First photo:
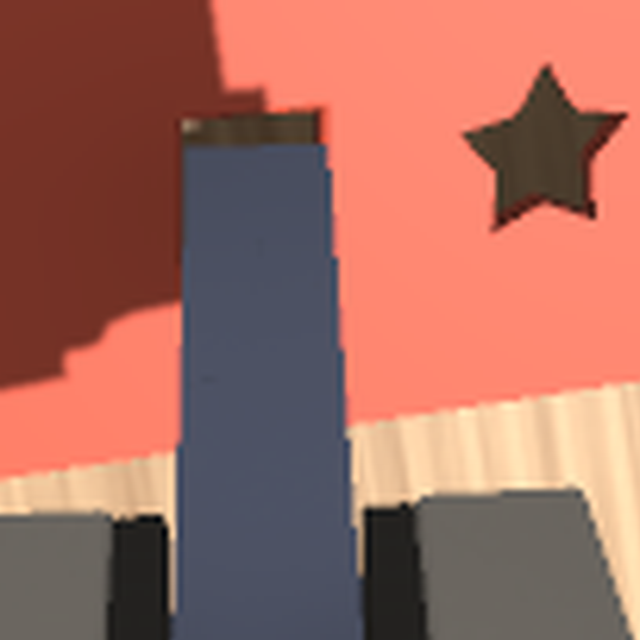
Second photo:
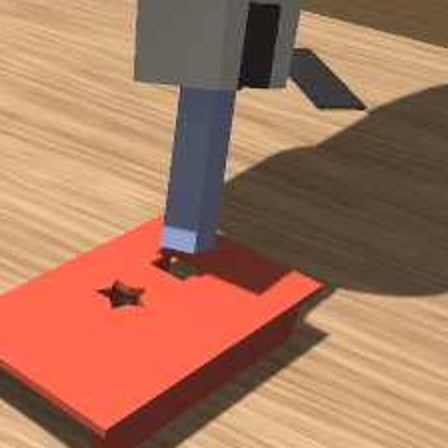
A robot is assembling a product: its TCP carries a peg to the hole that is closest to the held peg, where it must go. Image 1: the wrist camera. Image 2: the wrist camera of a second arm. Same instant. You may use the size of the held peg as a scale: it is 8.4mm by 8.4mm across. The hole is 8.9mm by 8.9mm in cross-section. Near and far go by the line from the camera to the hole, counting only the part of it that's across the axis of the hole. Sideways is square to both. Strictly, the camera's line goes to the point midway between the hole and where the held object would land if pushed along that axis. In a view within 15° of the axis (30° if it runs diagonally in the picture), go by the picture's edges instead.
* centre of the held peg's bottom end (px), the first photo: (259, 206)
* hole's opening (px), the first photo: (253, 187)
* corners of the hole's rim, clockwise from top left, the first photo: (182, 126), (322, 110), (322, 247), (182, 265)
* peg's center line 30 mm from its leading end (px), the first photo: (266, 611)
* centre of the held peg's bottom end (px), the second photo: (187, 247)
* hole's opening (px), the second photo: (178, 264)
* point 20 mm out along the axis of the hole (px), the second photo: (195, 182)
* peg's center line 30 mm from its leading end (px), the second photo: (206, 105)
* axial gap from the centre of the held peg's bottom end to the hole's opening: 4.5 mm
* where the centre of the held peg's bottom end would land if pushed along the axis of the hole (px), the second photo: (183, 264)
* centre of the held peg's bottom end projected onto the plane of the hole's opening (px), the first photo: (242, 176)
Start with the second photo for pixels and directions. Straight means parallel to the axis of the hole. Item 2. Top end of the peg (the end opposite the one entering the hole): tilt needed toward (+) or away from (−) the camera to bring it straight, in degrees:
18°
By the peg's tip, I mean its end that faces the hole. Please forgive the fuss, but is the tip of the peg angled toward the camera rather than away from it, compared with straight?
Yes
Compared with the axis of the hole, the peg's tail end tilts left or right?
left
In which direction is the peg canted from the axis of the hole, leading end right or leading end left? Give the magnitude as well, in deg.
right, 4°
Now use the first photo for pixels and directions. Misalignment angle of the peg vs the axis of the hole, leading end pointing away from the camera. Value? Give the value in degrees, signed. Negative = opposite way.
-6
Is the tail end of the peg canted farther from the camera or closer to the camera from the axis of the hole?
farther
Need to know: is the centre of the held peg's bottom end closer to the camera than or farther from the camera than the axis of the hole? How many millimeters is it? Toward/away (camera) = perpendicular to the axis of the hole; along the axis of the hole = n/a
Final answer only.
closer, 1.1 mm
